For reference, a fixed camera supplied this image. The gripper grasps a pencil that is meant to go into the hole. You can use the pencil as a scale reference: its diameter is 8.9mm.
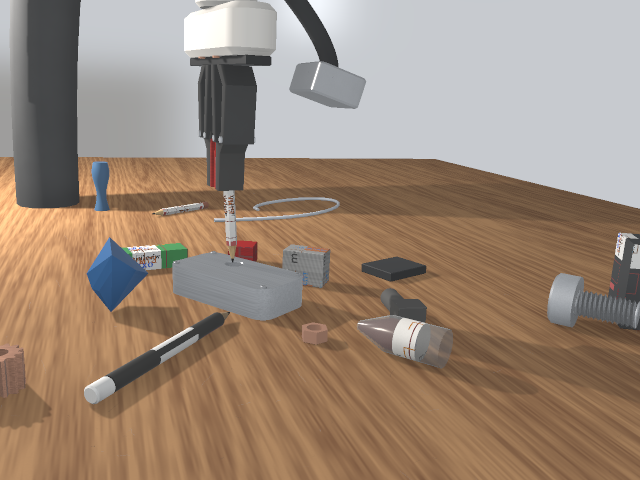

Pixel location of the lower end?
(232, 262)
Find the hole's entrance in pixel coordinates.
(234, 263)
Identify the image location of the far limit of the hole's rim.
(234, 261)
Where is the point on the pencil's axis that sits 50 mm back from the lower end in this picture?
(229, 201)
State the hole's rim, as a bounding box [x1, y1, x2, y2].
[225, 261, 243, 266]
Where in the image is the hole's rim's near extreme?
(234, 266)
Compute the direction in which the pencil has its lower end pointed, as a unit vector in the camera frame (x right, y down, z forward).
[0.01, 0.96, 0.27]
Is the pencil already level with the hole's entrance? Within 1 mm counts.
Yes
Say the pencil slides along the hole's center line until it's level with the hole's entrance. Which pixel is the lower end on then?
(232, 262)
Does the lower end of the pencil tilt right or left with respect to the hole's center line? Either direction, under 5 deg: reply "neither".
neither
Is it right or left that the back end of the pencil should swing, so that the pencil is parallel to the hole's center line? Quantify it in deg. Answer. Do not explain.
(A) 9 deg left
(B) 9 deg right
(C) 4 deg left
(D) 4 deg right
D
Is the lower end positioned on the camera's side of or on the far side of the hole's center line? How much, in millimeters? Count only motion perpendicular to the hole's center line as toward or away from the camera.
Unclear from this view: somewhere between 1.0 mm to the camera's side and 12.0 mm to the far side. I'd look again from closer, or from another side.
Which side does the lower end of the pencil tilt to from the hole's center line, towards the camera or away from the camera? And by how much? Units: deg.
Away, 1 deg
